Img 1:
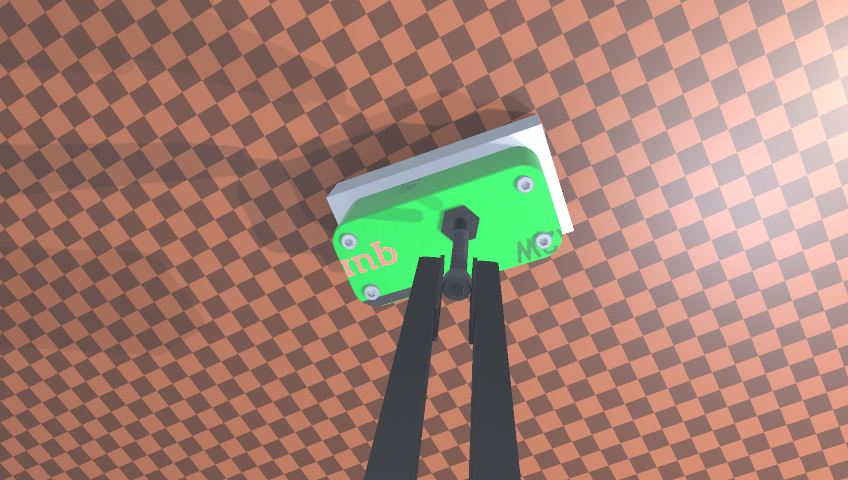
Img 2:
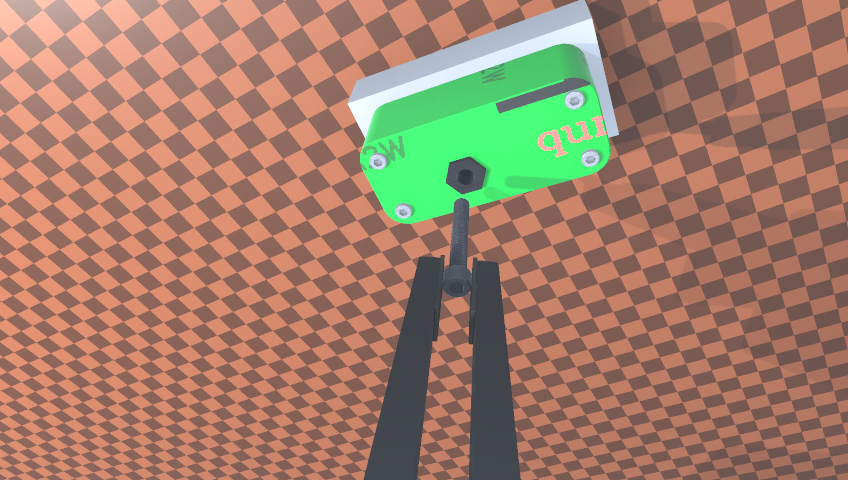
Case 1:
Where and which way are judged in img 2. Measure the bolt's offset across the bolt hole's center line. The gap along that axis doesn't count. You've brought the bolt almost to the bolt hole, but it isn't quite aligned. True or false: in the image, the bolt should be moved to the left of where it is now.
False

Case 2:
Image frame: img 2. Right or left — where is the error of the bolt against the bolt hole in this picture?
Left

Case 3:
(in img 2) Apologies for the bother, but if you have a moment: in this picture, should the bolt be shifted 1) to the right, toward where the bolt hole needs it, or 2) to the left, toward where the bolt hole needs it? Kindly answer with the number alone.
1

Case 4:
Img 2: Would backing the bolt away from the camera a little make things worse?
Yes

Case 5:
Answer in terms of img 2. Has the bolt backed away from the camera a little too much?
Yes

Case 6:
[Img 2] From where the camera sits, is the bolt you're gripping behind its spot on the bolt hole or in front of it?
Behind
